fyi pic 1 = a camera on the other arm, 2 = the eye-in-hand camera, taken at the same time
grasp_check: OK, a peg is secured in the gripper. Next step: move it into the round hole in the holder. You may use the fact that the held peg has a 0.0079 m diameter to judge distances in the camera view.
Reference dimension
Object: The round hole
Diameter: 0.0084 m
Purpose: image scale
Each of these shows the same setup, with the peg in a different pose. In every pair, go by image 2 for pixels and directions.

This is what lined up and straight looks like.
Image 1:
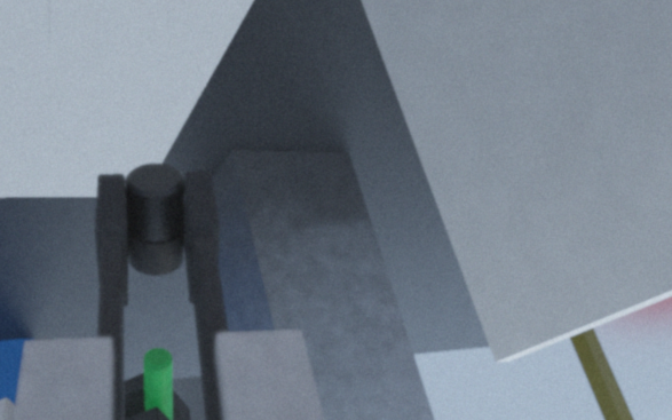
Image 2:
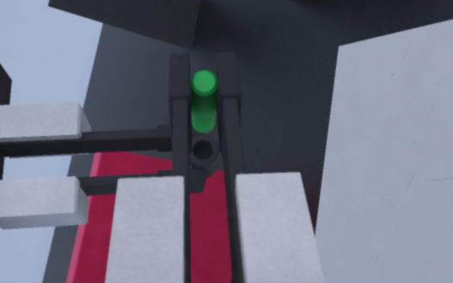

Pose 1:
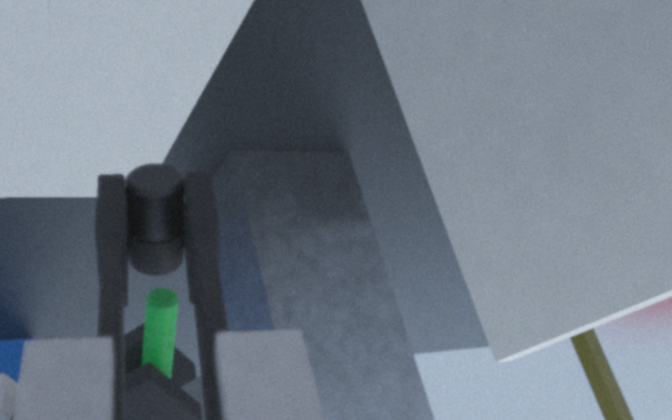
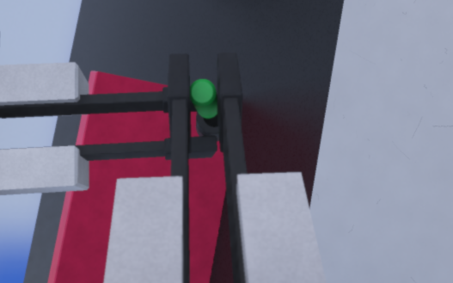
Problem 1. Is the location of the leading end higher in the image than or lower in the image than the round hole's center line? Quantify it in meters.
0.0013 m higher
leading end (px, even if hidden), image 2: [208, 107]
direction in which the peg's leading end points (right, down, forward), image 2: [0.02, 0.19, 0.98]

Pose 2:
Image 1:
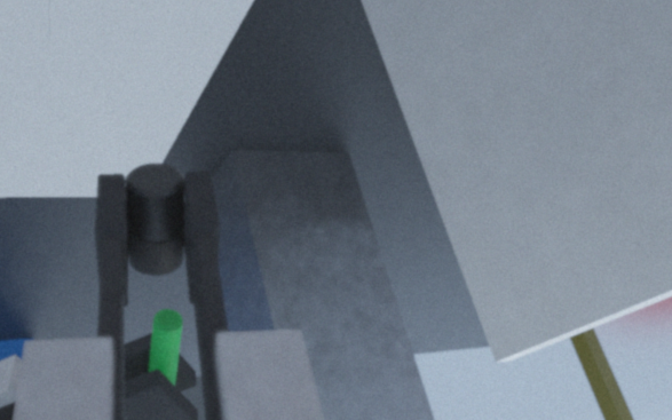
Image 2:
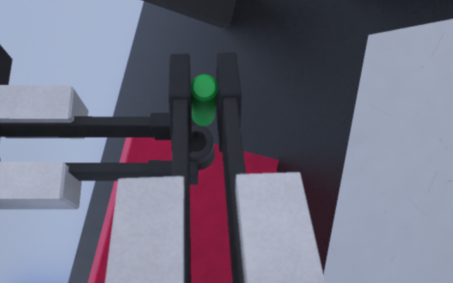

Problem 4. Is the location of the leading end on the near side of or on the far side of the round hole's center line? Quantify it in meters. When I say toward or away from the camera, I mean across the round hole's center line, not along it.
0.0023 m to the far side
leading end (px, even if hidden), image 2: [203, 115]
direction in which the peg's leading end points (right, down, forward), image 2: [-0.04, 0.31, 0.95]
